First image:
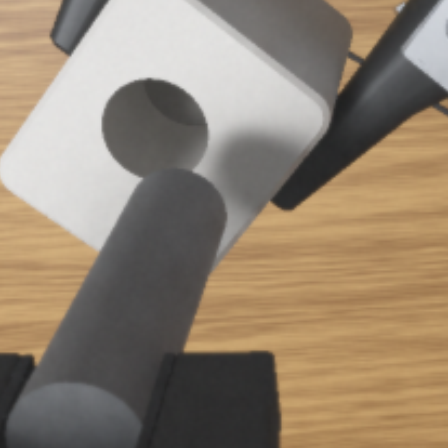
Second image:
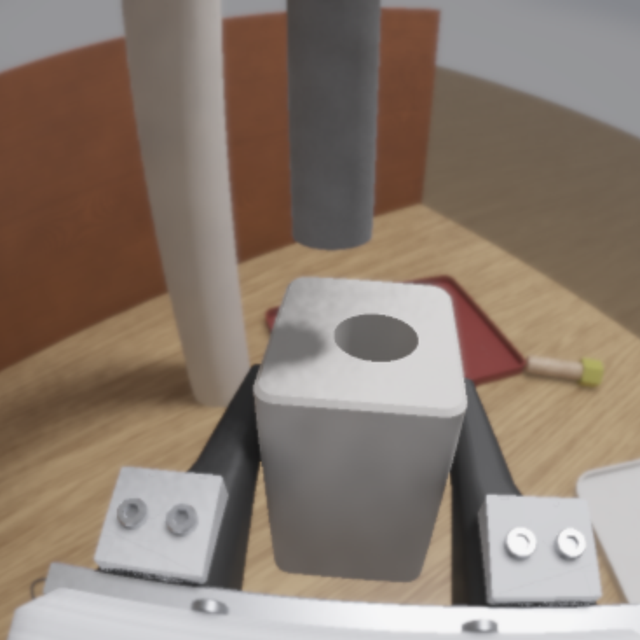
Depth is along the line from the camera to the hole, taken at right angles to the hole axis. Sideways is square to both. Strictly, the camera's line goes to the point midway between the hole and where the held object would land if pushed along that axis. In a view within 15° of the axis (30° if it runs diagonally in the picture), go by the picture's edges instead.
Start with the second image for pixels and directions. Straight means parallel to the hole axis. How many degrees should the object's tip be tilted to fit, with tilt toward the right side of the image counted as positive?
-2°
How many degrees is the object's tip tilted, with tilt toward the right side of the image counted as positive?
2°
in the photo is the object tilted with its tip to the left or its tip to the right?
right
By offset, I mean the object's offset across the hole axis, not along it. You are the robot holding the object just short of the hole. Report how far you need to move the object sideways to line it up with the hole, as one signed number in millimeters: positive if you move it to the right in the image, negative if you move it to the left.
+8.6 mm
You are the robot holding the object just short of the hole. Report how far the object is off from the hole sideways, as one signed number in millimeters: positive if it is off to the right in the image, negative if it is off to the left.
-8.6 mm
